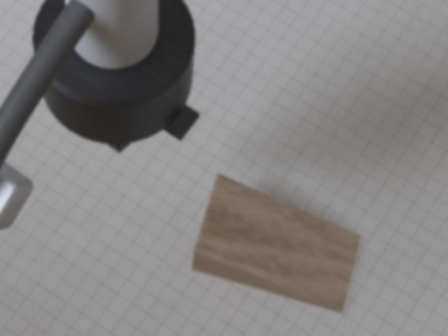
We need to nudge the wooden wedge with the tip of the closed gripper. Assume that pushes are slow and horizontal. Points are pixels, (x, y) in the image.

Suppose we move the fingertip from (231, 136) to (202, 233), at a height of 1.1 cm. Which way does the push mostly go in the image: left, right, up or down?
down

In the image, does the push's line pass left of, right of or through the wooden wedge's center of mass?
Left of it

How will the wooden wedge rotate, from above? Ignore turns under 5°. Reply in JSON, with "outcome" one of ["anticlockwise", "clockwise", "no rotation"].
{"outcome": "anticlockwise"}
